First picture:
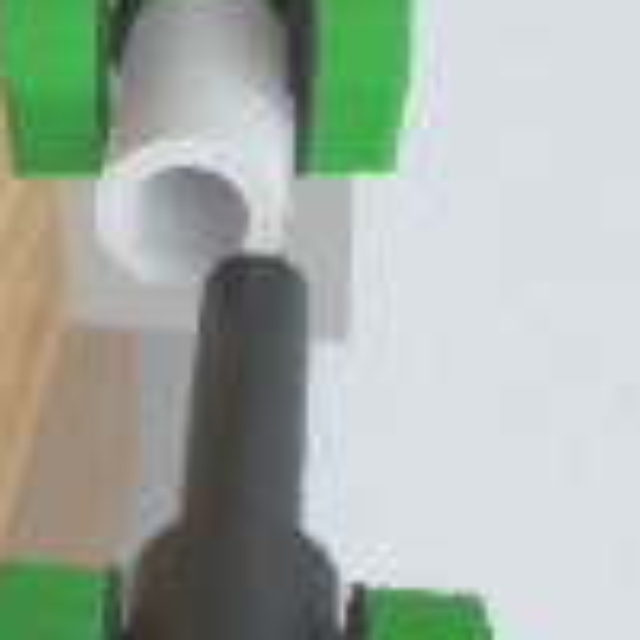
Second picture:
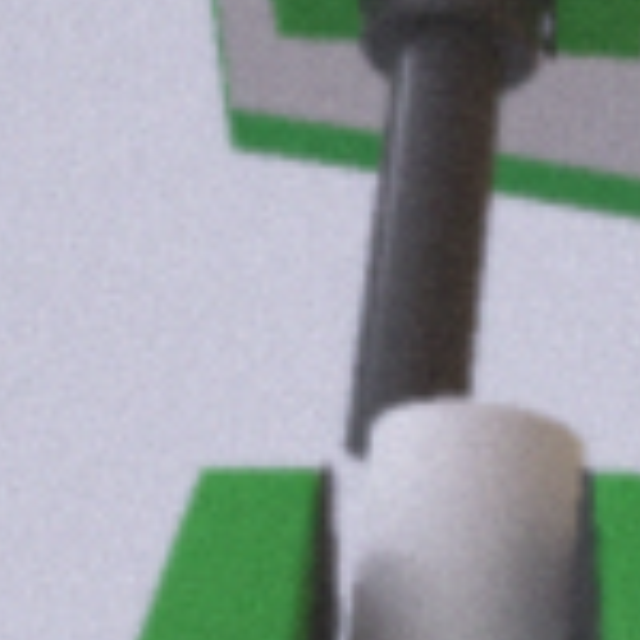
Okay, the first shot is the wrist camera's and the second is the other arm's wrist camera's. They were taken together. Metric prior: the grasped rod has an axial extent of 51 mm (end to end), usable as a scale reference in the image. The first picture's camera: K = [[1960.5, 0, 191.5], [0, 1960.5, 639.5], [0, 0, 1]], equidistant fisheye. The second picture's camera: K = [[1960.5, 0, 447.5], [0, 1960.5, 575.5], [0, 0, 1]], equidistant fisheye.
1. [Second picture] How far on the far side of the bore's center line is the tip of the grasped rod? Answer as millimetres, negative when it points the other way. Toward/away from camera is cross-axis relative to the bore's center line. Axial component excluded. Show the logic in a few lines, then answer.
The second picture: leading end at [404, 452], bore at [479, 443]
The first picture: leading end at [255, 297], bore at [188, 217]
Let g be the gap along the axis, d the offset away from the second picture's camera, and s the offset to the right in the second picture
s ≈ -4.4 mm
In the second picture it looks -1.0 mm out along the axis: 0.93 g - 0.37 d - 0.01 s = -1.0
In the first picture it looks 4.9 mm out along the axis: 0.57 g + 0.81 d + 0.12 s = 4.9
Solving: g = 1.2 mm, d = 5.9 mm
Final answer: 5.9

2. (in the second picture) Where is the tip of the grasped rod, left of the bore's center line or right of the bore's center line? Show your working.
Leading end at [404, 452], bore at [479, 443]
Gap along the axis ≈ 1.2 mm
Pushed straight in, it lands at [402, 470]
Its miss has a component of 73.4 px left
Scale that way ≈ 16.74 px/mm
Offset = 73.4 / 16.74 = 4.4 mm
Final answer: Left

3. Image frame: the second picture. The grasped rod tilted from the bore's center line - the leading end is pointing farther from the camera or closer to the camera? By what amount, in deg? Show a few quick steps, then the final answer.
Leading end at [404, 452]
30 mm back along its center line: [451, 38]
If it were straight, that would be at [452, 42]
The difference has a component of 4.4 px closer to the camera
At about 8.01 px/mm, that's 4.4 / 8.01 = 0.5 mm
Its tail end leans asin(0.5 / 30) = 1° that way, so its leading end points farther from the camera
Final answer: 1 degree farther
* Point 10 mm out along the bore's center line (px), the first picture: [178, 306]
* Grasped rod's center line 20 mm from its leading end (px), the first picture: [242, 489]
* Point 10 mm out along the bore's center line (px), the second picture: [494, 290]
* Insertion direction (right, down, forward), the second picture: [-0.10, 0.95, -0.30]
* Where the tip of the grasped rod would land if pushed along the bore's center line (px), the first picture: [256, 286]

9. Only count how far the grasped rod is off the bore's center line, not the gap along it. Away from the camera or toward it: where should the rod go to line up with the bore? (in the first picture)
Toward it

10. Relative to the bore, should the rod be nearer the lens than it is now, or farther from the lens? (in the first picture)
Nearer
